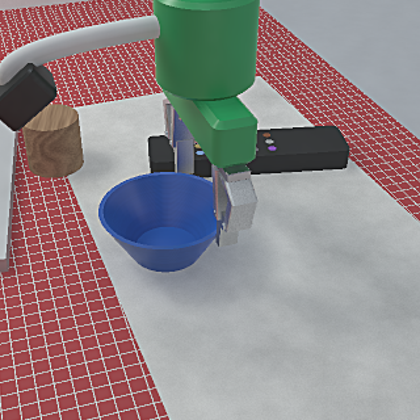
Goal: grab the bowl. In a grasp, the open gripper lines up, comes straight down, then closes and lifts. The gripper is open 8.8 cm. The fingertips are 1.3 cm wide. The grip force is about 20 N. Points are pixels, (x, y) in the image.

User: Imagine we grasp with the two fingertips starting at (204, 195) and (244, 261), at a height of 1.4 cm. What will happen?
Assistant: It slips out as the fingers close.
